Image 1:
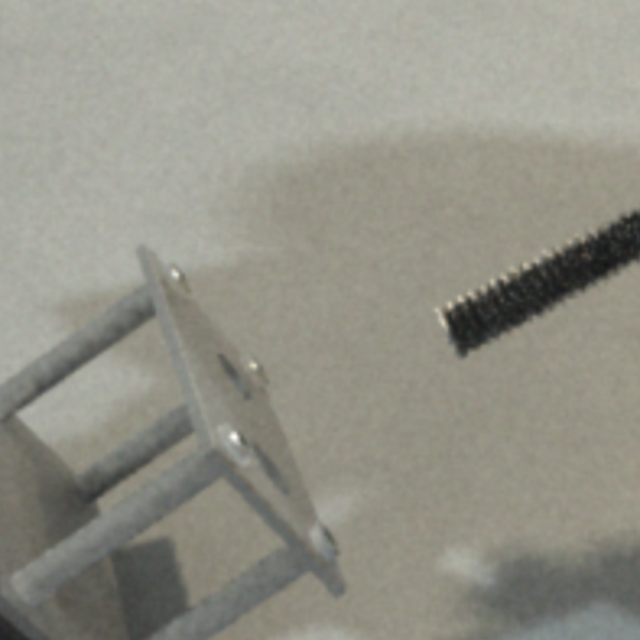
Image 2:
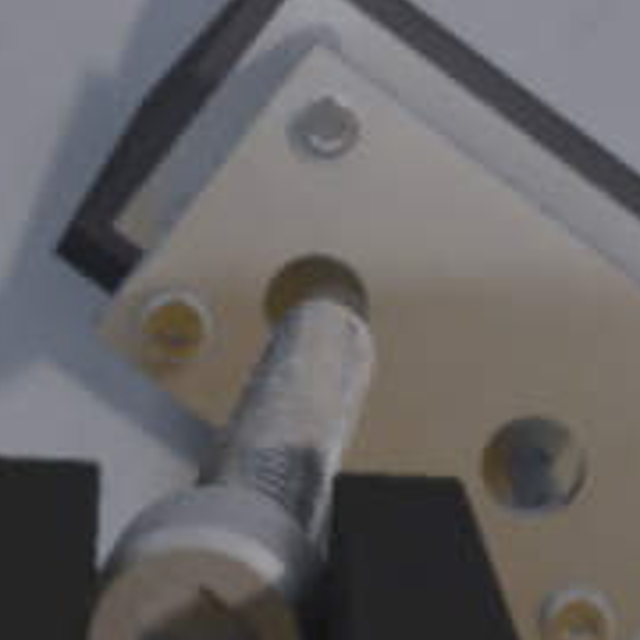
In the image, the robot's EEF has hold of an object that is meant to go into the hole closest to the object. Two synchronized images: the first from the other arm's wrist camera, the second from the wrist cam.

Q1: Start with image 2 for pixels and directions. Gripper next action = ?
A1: Swing the object's tail end 8 degrees right and 4 degrees farther from the camera, pivoting on its tip. Shift the object 7 mm farther from the camera. Then push it straight in.
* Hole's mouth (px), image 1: (271, 469)
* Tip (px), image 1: (447, 334)
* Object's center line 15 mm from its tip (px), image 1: (547, 282)
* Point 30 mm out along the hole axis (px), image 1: (448, 348)
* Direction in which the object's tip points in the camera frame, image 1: [-0.87, 0.46, 0.19]
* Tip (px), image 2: (322, 352)
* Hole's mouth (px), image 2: (315, 306)
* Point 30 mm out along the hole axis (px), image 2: (325, 432)
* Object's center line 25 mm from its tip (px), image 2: (276, 461)
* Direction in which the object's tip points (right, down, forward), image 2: [0.13, -0.02, 0.99]
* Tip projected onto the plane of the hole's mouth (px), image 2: (313, 232)
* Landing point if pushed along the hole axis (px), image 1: (257, 464)
